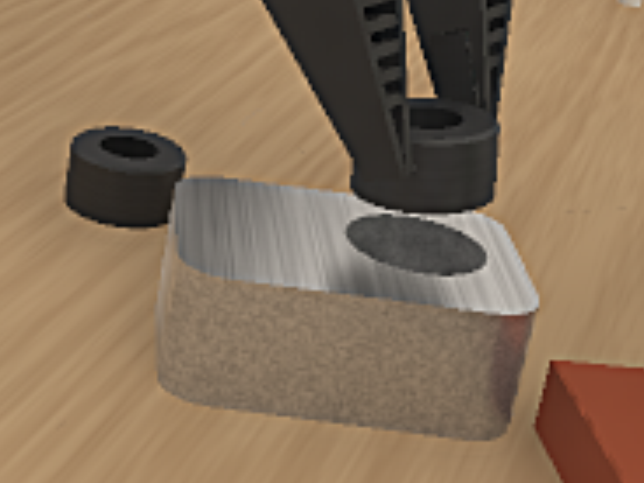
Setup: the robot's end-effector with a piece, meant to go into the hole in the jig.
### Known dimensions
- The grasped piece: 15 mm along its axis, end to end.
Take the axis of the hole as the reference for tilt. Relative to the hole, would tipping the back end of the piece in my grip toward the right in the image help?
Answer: Yes
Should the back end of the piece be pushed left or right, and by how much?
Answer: Right, 8°
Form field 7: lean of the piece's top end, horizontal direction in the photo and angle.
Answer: Left, 8°
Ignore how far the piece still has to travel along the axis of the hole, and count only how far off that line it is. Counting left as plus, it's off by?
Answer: 1.0 mm
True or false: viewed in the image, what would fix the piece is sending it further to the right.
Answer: True
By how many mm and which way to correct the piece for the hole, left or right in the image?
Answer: 1.0 mm right
